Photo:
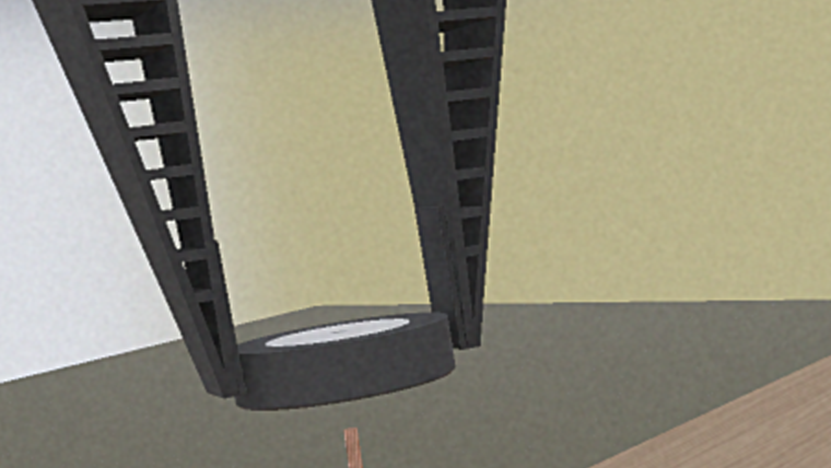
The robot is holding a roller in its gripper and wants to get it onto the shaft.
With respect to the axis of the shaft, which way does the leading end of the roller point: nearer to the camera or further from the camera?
nearer
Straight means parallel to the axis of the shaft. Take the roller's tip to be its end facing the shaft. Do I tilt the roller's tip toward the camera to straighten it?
No.
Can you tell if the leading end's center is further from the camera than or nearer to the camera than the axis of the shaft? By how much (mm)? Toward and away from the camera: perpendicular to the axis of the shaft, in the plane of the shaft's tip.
Hard to tell from this view: probably between 3.0 mm nearer and 7.0 mm further. A closer look or another angle would help.
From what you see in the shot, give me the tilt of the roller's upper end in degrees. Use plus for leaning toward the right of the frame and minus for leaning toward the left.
-2°
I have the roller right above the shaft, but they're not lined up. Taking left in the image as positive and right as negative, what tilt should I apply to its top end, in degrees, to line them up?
-2°
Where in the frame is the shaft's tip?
[350, 428]
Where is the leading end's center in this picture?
[348, 386]
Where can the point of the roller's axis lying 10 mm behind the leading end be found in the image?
[340, 345]
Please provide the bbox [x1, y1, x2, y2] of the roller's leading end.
[236, 364, 455, 411]
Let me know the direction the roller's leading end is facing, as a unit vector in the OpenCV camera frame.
[0.13, 0.98, 0.14]
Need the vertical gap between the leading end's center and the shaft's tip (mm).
9.7
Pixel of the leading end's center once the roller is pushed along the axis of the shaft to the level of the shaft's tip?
[353, 426]
